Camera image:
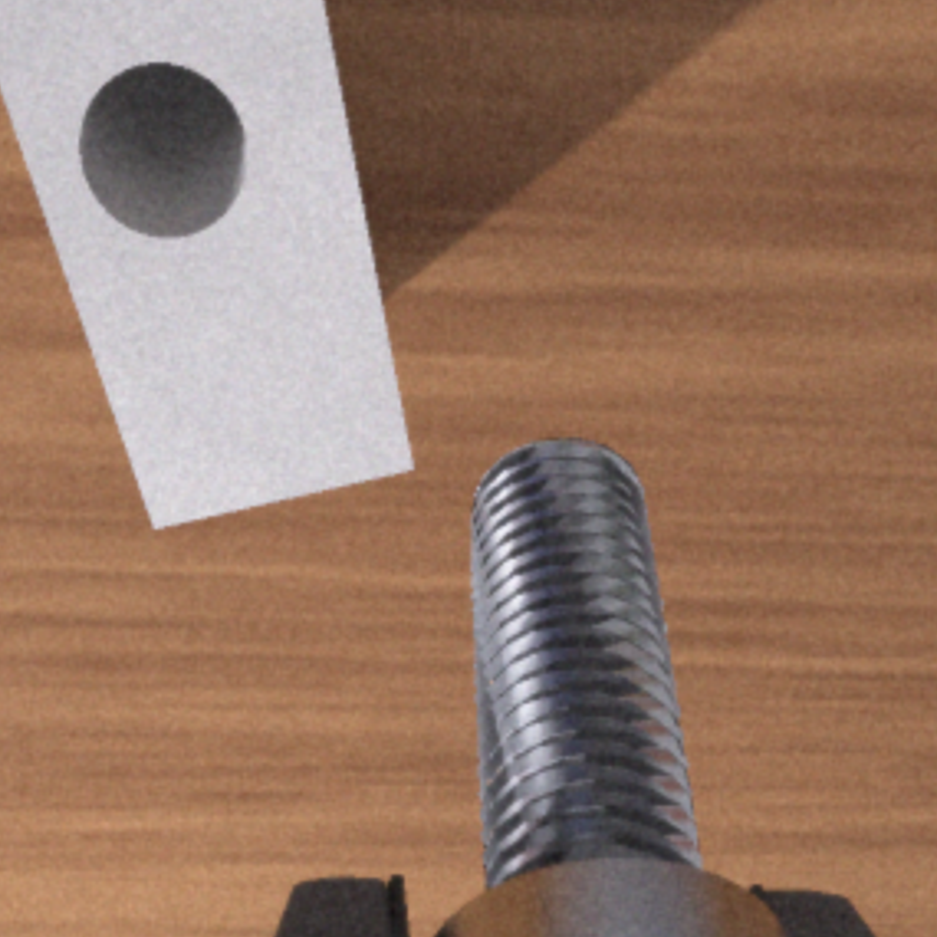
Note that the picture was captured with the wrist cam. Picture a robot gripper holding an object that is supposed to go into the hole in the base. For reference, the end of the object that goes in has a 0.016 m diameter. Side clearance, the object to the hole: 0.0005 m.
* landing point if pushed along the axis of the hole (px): [485, 293]
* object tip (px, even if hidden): [556, 507]
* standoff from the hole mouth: 43.5 mm
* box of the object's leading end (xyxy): [476, 438, 636, 572]
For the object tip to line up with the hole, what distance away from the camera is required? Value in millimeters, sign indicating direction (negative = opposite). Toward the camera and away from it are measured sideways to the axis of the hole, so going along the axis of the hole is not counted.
-21.6
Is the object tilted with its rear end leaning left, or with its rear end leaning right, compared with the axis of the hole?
left
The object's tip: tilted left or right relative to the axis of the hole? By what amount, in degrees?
right, 7 deg
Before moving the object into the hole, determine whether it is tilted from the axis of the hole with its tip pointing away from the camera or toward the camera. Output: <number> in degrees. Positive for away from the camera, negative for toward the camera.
-3
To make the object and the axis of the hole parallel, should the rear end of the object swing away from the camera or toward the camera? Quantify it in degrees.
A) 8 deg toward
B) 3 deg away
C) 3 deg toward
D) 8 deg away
C
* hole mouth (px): [164, 154]
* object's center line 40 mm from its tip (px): [588, 835]
